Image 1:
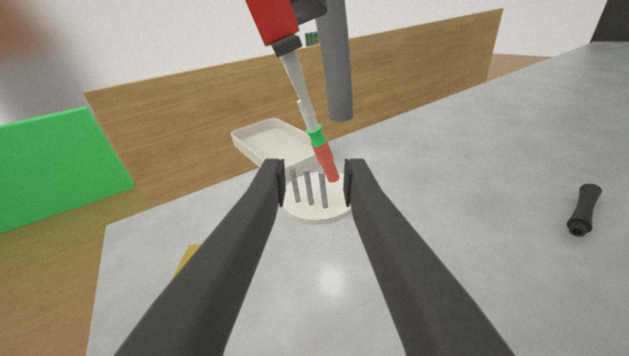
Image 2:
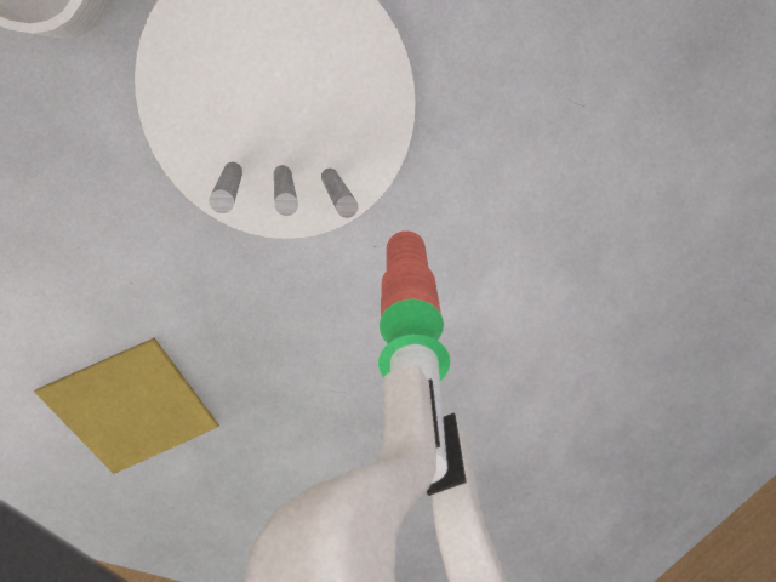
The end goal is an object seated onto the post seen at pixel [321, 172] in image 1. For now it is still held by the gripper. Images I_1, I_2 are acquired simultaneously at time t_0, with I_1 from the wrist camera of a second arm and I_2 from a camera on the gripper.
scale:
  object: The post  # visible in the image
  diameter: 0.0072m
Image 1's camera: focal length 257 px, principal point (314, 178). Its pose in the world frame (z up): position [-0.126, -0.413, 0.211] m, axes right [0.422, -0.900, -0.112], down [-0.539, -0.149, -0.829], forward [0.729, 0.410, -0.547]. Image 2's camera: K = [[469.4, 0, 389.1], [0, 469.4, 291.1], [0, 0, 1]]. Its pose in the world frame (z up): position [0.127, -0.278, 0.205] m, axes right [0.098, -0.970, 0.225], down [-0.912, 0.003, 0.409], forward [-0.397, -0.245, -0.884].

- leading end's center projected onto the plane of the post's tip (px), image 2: (403, 245)
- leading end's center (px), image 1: (333, 178)
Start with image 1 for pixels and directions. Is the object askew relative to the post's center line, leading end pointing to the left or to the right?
right
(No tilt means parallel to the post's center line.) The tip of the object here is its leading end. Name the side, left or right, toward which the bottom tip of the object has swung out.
right
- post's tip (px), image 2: (347, 207)
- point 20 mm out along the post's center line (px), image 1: (319, 156)
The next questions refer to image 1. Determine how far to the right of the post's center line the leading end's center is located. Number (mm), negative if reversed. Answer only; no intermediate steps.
12.7
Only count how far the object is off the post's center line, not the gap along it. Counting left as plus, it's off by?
-12.7 mm
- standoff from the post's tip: 2.9 mm
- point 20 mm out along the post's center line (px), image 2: (357, 224)
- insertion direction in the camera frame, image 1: [0.11, 0.83, 0.55]
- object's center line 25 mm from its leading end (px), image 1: (326, 159)
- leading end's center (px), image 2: (405, 248)
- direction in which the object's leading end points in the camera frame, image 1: [0.35, 0.77, 0.54]
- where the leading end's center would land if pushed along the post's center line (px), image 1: (334, 181)
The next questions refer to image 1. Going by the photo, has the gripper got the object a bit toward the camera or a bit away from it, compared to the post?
A bit toward the camera, 20.1 mm.
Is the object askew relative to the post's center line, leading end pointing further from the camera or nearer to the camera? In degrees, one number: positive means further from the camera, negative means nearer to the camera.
1
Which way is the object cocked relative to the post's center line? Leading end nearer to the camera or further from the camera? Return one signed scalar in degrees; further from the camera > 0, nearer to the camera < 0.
1
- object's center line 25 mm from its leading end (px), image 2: (408, 285)
